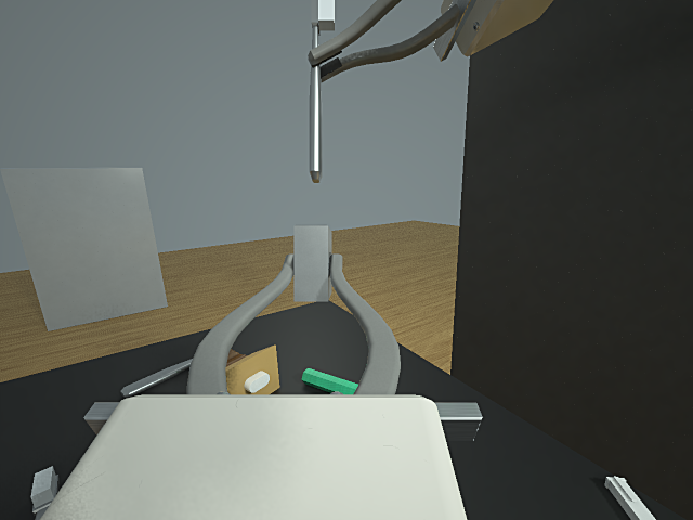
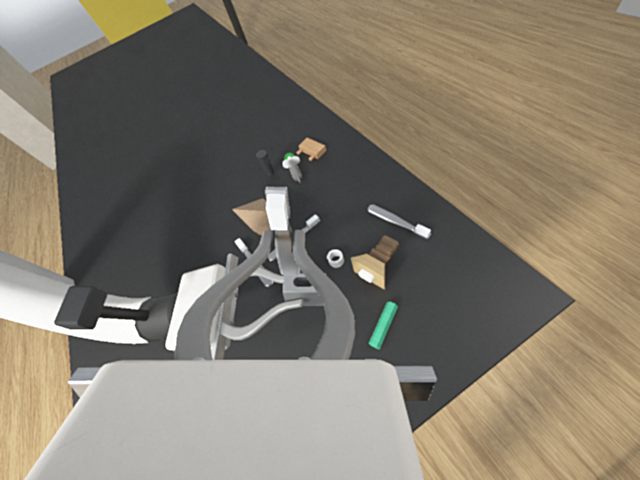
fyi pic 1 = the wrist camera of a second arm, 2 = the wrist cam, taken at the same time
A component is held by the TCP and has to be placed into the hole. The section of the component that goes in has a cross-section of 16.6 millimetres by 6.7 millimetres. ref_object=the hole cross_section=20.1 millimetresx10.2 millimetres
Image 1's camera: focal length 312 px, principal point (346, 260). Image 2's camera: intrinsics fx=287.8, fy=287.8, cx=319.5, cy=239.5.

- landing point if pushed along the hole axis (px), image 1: (316, 225)
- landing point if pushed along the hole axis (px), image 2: (292, 284)
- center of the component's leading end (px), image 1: (315, 181)
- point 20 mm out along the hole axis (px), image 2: (302, 273)
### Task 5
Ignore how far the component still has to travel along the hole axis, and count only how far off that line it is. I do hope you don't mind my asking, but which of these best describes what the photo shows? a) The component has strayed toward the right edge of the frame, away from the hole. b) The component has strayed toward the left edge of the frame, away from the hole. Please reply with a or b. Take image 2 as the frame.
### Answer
b
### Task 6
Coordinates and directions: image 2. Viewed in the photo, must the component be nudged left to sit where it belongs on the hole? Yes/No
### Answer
No
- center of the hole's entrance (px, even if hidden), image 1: (313, 227)
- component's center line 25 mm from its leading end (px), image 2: (288, 261)
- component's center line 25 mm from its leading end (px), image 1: (315, 138)
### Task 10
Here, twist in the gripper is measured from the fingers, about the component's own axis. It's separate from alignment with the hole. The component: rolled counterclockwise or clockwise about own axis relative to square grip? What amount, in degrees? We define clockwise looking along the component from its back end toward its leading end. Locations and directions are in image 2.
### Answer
0°
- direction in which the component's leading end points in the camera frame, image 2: [-0.02, 0.49, 0.87]
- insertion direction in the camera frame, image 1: [0.00, 1.00, 0.02]
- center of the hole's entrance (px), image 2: (303, 281)
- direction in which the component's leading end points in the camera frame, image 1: [0.00, 1.00, 0.02]
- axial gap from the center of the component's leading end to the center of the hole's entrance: 26.4 mm
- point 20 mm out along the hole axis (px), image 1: (313, 195)
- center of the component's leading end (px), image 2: (290, 273)
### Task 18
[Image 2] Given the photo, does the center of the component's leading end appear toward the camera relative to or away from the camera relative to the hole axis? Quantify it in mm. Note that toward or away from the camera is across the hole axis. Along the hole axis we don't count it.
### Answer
0.8 mm toward
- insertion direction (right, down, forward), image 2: [-0.02, 0.49, 0.87]
